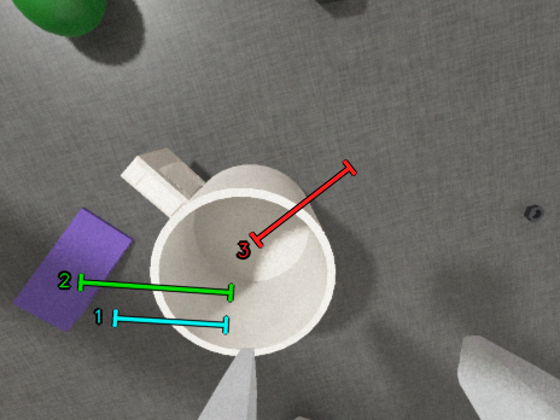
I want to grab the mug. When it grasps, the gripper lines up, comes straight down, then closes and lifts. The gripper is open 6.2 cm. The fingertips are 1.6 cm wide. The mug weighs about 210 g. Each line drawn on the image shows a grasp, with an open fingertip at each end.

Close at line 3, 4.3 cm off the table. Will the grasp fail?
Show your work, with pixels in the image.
Open fingertips: (256, 239) and (349, 167)
Way in: clear.
The fingers overlap it by 3.8 cm from their tips.
Width at the pads: 0.6 cm
Once gripped, the pads press on it about 10° from head-on.
Weight: about 210 g
Center of mass: (242, 237), 3.9 cm horizontally from the middle of where it's gripped
The pads can hold that.
Answer: No.
